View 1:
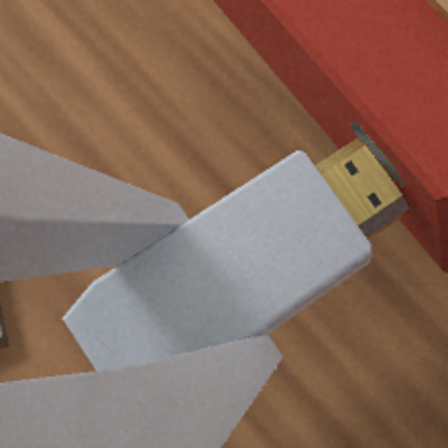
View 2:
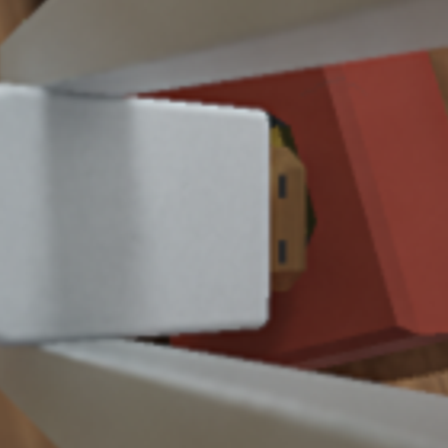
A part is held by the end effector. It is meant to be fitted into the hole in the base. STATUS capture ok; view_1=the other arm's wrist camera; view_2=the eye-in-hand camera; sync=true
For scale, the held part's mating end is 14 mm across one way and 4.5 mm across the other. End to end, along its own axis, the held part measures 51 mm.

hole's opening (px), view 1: (376, 151)
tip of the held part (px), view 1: (384, 173)
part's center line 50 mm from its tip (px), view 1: (99, 364)
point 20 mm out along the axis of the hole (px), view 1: (270, 222)
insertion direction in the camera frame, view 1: [0.78, -0.51, 0.36]
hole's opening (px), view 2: (282, 181)
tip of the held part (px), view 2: (285, 219)
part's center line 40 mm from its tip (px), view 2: (14, 216)
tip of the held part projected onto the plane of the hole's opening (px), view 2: (292, 219)
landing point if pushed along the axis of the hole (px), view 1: (391, 168)

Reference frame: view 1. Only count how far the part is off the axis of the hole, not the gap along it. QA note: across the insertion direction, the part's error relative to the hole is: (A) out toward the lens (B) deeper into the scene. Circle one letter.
A

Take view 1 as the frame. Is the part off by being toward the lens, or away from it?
Toward the lens, 1.8 mm.

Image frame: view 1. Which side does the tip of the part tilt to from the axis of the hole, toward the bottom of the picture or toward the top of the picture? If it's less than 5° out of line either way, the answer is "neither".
neither

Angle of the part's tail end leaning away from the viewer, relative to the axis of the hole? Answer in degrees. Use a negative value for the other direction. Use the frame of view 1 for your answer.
0

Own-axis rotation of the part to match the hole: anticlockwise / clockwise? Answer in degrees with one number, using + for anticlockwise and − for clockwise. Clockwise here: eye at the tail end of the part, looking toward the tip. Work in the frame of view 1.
17
